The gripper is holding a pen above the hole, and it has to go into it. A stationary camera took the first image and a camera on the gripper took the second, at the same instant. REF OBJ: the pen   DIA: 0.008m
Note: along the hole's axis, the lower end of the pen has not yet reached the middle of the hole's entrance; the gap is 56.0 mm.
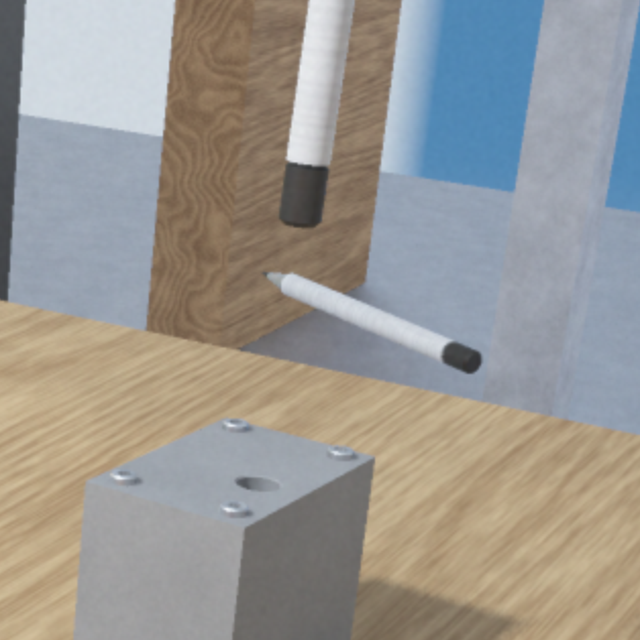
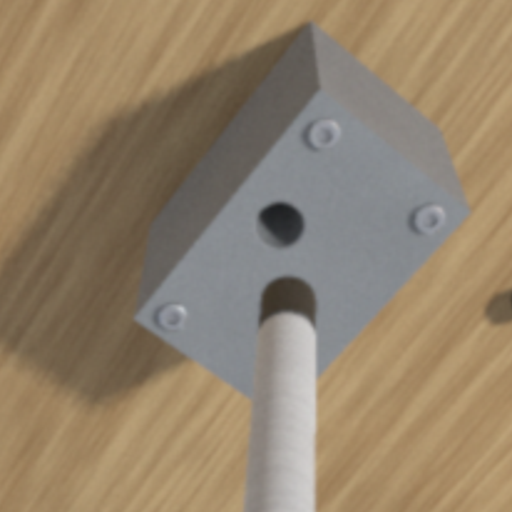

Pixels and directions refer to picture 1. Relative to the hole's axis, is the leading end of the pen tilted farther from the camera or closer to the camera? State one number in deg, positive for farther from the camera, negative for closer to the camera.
-4

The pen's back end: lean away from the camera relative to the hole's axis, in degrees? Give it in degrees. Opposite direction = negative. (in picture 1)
+4

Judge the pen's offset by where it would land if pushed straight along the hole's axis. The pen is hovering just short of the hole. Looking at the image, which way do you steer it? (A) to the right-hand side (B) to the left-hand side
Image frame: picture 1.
B

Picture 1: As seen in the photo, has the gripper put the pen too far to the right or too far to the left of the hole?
It has put it too far to the right.

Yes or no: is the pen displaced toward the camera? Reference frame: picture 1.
Yes

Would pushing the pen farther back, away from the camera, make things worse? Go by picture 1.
No
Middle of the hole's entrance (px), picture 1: (258, 483)
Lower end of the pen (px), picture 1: (299, 225)
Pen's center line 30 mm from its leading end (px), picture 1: (323, 61)
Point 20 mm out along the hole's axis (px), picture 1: (269, 389)
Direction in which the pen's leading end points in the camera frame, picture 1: [-0.09, 0.94, 0.33]
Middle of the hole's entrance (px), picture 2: (279, 226)
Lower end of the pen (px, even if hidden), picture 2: (288, 297)
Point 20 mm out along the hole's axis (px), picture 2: (281, 270)
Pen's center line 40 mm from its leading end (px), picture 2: (280, 459)
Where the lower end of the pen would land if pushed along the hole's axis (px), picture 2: (282, 163)
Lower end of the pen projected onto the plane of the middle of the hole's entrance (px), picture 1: (266, 504)

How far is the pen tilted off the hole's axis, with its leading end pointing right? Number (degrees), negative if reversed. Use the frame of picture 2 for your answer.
+3

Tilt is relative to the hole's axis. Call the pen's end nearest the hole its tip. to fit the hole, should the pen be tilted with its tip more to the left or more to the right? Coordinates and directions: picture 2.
left
